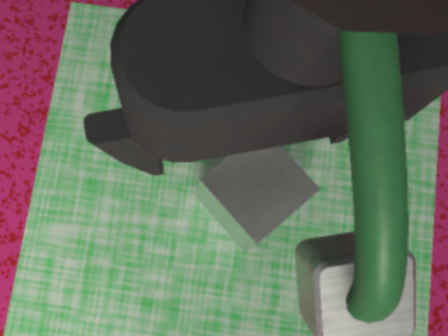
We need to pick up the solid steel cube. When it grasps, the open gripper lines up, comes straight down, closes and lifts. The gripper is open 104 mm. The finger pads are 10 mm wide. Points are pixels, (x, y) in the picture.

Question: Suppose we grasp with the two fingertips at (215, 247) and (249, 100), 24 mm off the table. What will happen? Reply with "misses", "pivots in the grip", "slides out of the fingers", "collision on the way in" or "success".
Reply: slides out of the fingers
